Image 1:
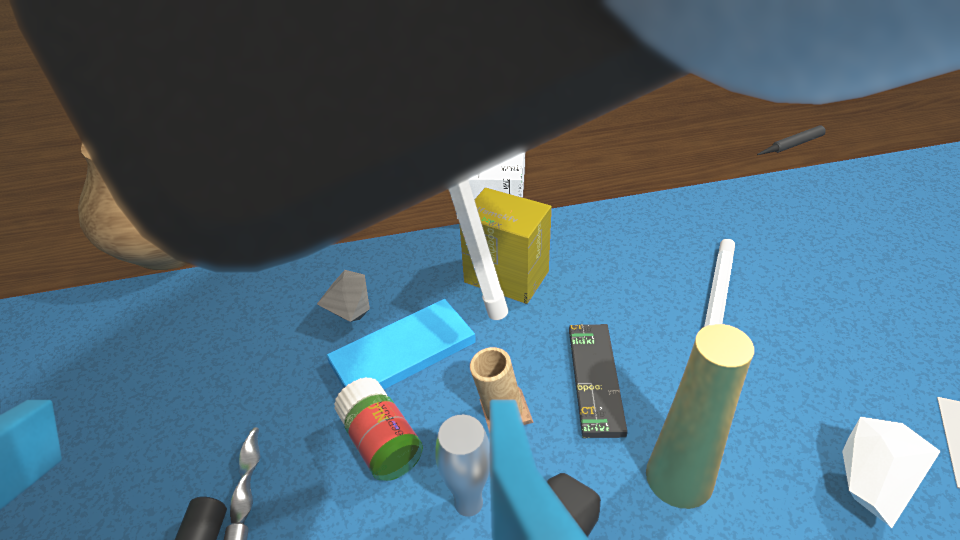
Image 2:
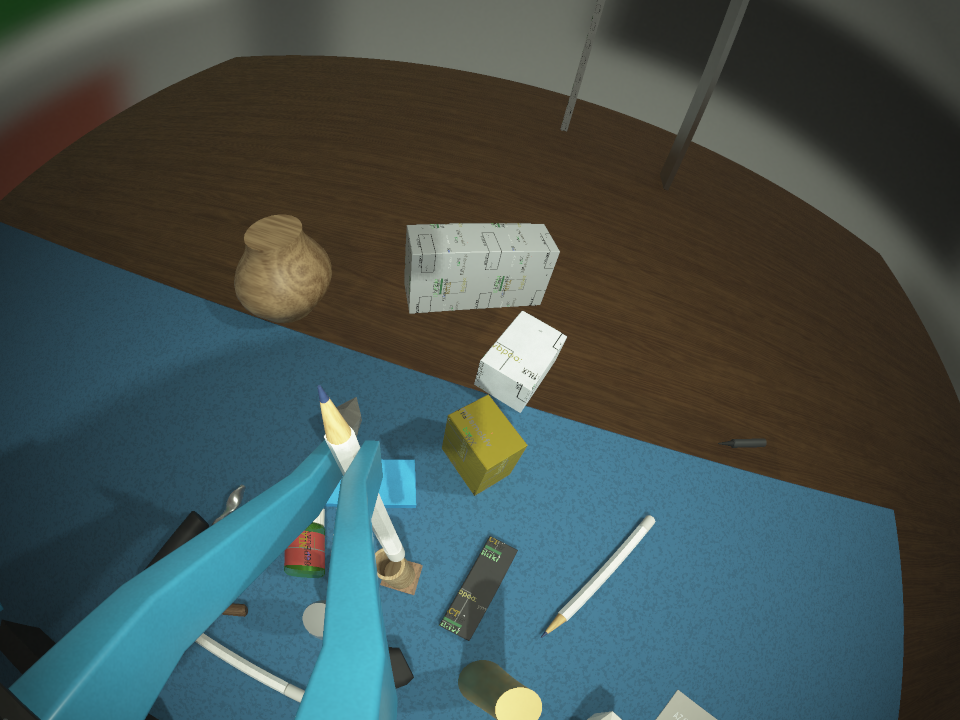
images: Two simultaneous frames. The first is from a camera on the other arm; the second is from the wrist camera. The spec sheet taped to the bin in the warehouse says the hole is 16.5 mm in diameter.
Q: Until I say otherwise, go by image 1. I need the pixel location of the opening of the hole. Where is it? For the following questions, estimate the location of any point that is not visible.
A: (490, 363)
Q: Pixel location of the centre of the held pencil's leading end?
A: (498, 314)
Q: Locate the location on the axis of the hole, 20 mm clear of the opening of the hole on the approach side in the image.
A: (482, 338)
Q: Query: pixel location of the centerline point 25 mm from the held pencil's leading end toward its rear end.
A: (486, 273)
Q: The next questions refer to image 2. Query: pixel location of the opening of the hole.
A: (387, 563)
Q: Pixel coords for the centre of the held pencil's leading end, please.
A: (396, 554)
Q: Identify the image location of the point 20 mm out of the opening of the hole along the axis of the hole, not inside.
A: (380, 556)
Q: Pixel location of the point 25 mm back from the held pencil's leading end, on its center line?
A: (387, 537)
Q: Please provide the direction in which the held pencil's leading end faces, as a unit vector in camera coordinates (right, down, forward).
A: [-0.01, 0.72, 0.70]
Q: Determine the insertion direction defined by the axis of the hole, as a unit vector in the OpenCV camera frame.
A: [0.00, 0.63, 0.78]
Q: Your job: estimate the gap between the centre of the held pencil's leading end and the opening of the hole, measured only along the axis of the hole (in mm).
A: 30.1 mm
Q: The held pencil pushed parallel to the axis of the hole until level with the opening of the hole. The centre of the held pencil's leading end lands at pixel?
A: (405, 564)
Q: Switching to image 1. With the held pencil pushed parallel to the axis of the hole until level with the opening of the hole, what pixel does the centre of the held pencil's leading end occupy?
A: (509, 353)
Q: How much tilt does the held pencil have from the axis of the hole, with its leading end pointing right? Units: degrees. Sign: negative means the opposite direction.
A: 1.4
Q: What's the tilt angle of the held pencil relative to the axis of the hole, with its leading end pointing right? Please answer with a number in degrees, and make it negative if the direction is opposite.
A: 1.4
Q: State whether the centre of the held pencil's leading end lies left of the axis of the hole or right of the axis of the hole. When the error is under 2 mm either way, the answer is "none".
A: Right
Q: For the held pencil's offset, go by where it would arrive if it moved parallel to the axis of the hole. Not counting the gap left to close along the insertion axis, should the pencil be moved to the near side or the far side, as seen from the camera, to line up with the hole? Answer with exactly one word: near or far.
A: near
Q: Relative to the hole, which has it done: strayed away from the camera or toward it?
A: away
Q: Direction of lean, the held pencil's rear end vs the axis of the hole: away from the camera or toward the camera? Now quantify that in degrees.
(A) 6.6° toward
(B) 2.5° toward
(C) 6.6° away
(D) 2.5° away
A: C
